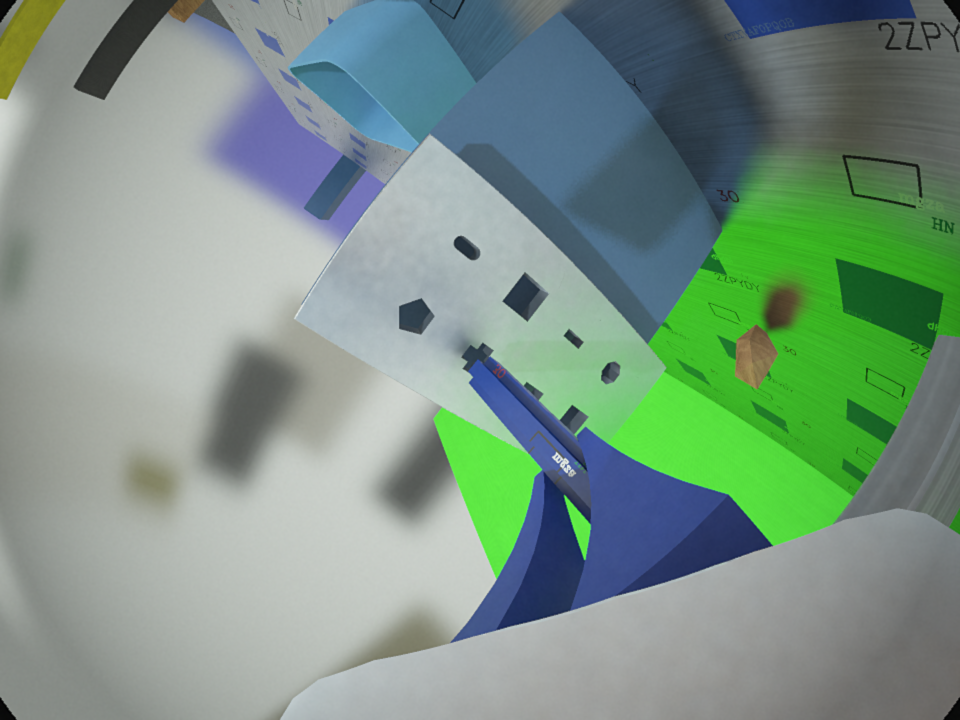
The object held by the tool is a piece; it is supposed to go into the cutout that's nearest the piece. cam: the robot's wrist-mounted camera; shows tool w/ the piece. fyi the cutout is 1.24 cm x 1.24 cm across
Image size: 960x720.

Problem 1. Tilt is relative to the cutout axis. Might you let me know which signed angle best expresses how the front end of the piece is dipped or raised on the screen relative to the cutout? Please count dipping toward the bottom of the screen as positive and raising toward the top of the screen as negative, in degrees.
-8°
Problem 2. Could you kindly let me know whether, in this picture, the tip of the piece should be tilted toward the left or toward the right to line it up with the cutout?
The tip should be tilted toward the right.
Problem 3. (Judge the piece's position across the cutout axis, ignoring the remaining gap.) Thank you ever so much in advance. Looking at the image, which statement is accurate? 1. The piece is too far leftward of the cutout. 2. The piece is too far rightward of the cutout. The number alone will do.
1
